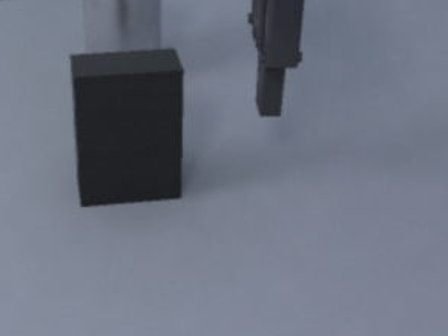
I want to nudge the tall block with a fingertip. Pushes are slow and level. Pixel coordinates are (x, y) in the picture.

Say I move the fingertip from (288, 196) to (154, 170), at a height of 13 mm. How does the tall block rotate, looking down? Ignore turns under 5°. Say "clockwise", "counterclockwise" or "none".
none

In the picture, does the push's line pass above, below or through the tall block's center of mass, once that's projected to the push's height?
Through it

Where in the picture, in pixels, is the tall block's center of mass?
(127, 128)

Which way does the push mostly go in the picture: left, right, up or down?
left
